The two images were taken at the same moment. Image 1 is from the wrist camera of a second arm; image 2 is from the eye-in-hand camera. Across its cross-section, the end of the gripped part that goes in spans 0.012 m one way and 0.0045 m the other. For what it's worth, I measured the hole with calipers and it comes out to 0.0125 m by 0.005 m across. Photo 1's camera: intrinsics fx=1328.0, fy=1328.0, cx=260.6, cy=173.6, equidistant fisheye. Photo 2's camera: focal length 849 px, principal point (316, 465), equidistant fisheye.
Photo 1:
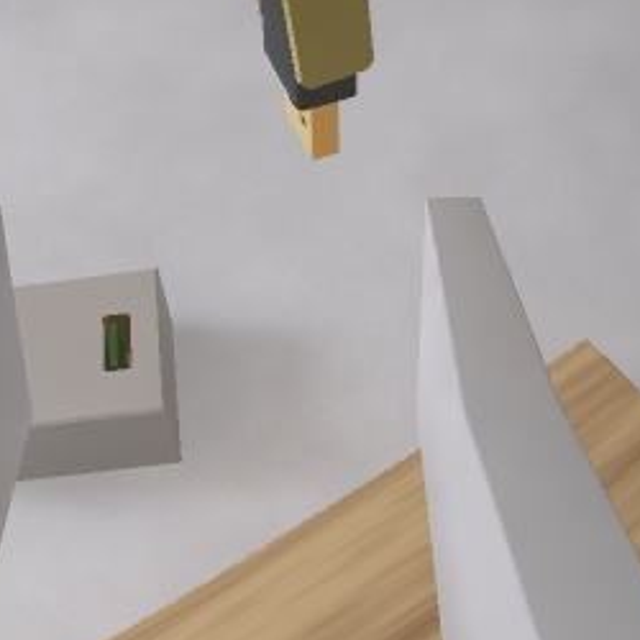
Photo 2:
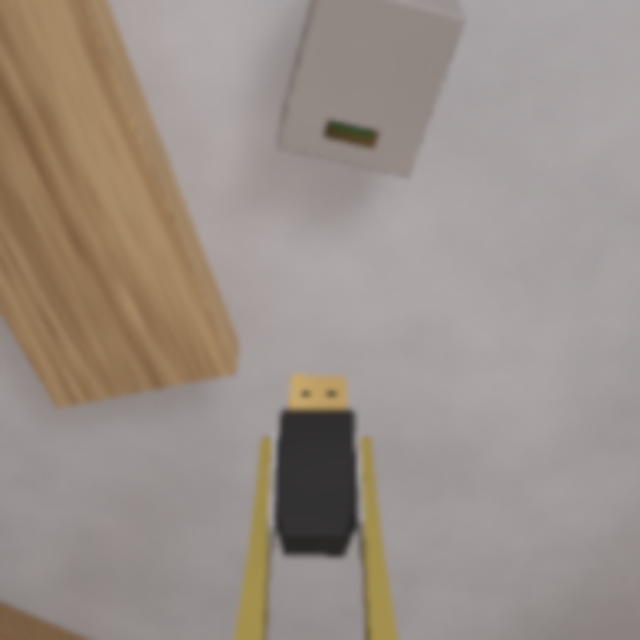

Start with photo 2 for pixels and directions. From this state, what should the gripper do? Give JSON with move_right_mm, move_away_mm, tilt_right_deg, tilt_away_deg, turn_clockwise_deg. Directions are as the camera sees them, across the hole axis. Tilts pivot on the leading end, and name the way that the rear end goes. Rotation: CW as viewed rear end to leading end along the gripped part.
{"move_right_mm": 7.9, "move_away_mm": -37.6, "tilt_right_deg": 1, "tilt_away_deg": -3, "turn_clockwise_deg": 14}

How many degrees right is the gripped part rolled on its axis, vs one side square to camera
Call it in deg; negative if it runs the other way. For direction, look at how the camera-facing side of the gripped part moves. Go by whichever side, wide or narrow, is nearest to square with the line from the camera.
-1
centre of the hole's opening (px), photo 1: (117, 341)
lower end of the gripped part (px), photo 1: (312, 131)
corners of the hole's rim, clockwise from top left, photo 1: (102, 316), (129, 312), (132, 368), (104, 372)
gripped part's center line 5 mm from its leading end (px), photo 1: (311, 108)
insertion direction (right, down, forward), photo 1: [0.10, 0.68, 0.72]
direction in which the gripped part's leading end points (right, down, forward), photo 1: [0.05, 0.69, 0.72]
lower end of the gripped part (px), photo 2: (318, 381)
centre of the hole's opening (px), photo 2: (351, 134)
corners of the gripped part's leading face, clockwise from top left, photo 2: (290, 373), (347, 374), (346, 389), (291, 388)
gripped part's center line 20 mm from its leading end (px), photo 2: (317, 452)
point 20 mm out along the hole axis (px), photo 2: (353, 175)
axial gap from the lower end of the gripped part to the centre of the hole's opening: 43.0 mm
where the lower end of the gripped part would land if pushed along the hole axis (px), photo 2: (320, 268)
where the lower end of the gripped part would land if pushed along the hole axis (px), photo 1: (329, 302)
